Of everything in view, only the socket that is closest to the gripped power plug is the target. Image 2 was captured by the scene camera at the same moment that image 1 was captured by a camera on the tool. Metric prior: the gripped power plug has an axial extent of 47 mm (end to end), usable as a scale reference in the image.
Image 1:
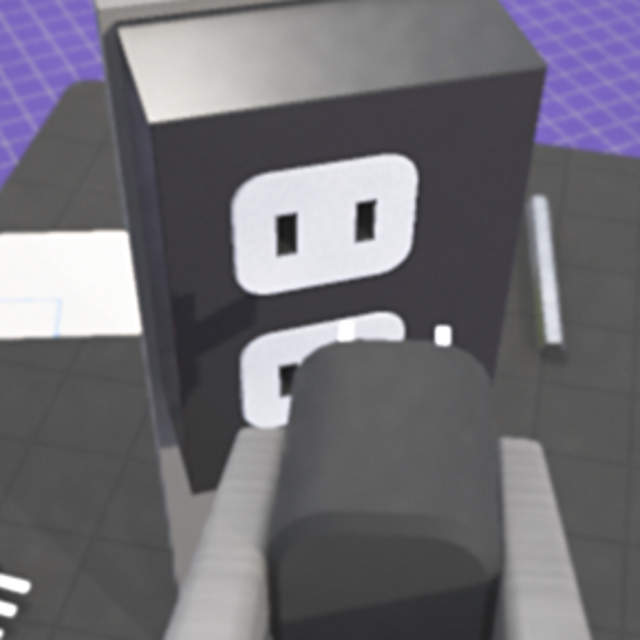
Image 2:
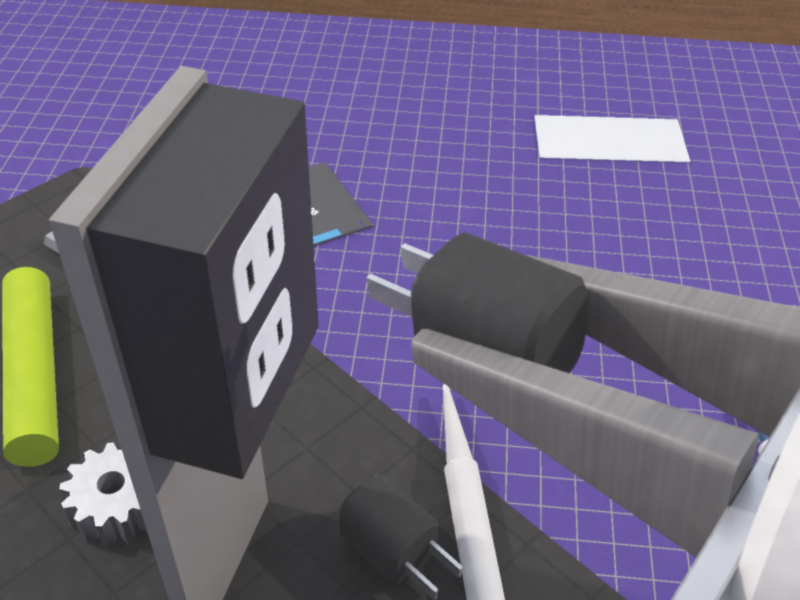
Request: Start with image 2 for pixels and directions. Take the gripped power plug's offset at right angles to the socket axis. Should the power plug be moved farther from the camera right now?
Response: Yes

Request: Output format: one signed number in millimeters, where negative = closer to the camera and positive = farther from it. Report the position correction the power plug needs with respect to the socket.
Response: 3.7

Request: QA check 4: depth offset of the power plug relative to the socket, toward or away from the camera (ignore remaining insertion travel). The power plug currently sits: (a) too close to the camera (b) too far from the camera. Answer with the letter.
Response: a

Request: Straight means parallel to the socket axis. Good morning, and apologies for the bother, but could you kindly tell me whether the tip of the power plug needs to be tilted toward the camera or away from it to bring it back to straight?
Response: Toward

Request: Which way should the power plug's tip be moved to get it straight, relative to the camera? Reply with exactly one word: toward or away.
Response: toward

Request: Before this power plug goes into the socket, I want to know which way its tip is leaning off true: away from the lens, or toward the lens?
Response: Away from the lens

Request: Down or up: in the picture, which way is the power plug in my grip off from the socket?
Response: up

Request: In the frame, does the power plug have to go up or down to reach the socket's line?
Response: It has to go down in the frame.

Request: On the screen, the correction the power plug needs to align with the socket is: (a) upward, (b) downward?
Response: (b) downward

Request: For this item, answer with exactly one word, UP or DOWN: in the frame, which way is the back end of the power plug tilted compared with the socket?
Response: DOWN
